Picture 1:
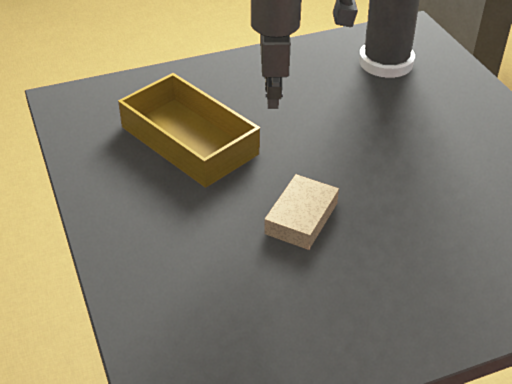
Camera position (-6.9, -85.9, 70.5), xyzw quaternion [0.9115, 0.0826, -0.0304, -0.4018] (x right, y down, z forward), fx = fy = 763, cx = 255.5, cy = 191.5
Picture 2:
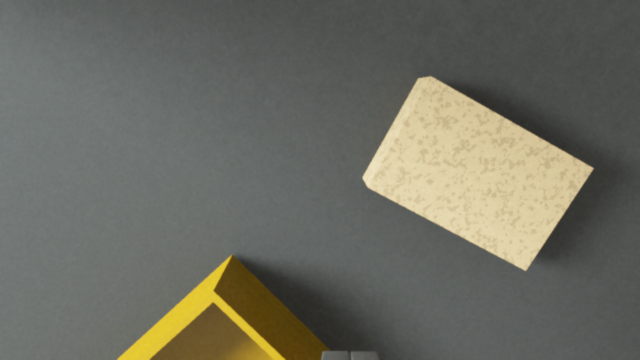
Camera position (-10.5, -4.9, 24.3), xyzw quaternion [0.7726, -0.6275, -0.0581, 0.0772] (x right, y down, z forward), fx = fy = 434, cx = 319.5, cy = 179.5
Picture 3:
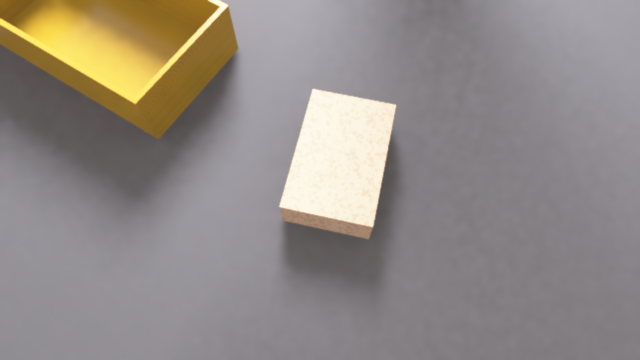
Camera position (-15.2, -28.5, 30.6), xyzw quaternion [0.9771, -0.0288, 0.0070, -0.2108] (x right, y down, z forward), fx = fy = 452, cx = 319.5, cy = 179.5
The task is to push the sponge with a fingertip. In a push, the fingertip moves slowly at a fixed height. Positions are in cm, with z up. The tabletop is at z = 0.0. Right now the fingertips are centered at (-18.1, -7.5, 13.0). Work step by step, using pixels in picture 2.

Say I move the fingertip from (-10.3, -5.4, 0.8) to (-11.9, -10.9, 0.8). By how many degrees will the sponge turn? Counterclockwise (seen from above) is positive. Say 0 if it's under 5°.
Center of mass: (471, 173)
Path: (325, 93) to (419, 144)
The line of the push goes through the center of mass.
That leaves almost no lever to turn it.
Answer: 0
